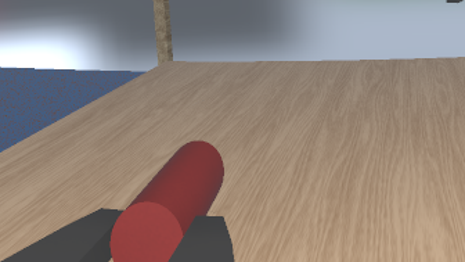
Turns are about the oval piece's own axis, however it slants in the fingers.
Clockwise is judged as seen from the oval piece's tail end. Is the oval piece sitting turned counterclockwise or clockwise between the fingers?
clockwise

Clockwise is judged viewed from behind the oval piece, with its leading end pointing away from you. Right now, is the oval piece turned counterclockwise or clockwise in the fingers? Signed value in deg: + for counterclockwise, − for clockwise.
-21

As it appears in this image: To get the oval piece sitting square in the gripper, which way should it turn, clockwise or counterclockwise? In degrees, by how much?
21° counterclockwise

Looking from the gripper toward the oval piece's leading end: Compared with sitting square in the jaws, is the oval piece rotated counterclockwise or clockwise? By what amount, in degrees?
21° clockwise

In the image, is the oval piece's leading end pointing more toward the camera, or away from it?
away
